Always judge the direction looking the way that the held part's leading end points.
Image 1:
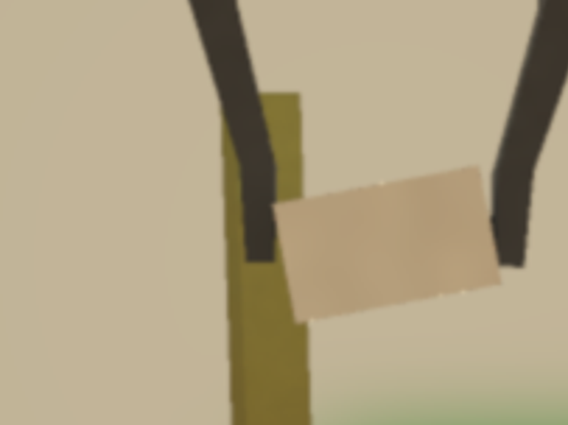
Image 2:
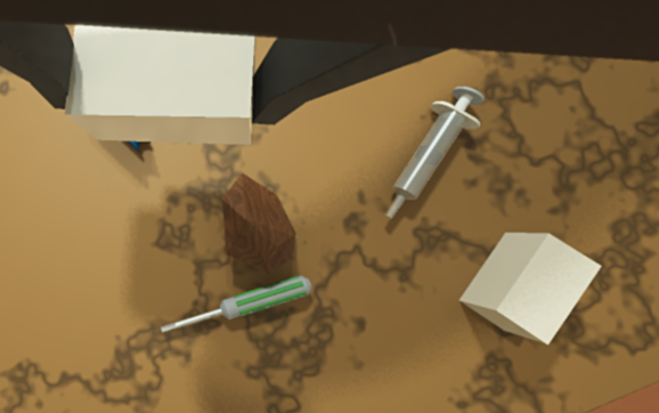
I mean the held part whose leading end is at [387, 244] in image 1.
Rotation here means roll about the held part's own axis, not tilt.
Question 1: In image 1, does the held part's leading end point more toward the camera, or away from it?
toward
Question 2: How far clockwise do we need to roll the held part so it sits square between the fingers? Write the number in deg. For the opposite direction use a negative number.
-12
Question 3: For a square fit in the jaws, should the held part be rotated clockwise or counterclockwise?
counterclockwise
